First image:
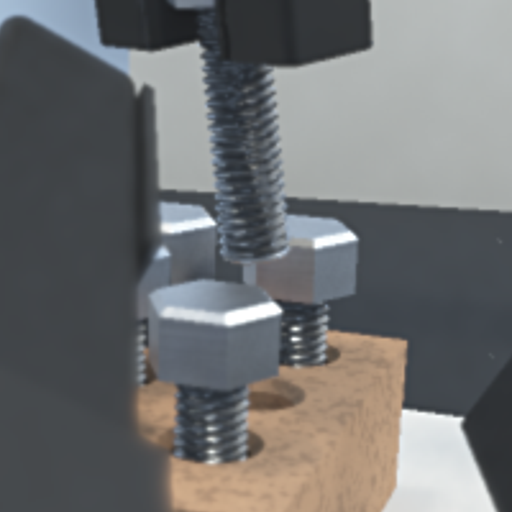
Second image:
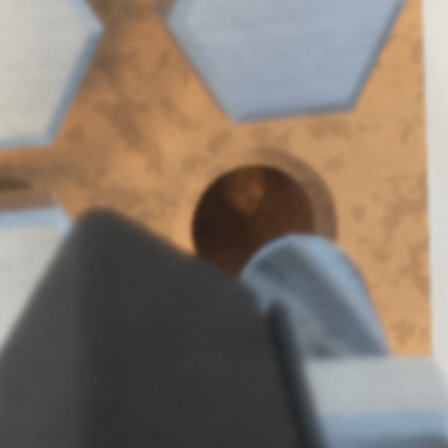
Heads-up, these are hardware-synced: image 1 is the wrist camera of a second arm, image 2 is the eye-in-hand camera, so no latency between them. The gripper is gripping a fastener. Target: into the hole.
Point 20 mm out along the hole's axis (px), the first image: (261, 260)
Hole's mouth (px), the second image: (256, 232)
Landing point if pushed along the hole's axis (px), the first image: (251, 394)
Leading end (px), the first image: (256, 254)
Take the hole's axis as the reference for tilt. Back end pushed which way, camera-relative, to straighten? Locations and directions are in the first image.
Away from the camera.
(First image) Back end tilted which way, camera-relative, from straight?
Toward the camera.
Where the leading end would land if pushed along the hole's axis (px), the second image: (249, 239)
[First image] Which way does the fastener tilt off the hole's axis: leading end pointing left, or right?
Right
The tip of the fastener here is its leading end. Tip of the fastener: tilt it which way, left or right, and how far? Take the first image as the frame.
7° to the left
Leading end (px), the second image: (299, 295)
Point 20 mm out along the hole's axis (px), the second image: (304, 284)
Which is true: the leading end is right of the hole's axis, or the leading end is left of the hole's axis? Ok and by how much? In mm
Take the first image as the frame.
Left, 0.8 mm
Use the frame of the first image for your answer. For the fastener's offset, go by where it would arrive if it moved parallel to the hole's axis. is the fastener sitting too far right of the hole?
no
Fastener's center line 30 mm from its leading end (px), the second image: (346, 445)
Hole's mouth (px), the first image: (256, 393)
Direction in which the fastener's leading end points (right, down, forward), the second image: [-0.03, -0.46, 0.89]
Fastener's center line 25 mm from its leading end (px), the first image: (238, 76)
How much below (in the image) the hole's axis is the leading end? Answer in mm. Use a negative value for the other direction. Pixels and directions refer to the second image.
0.6
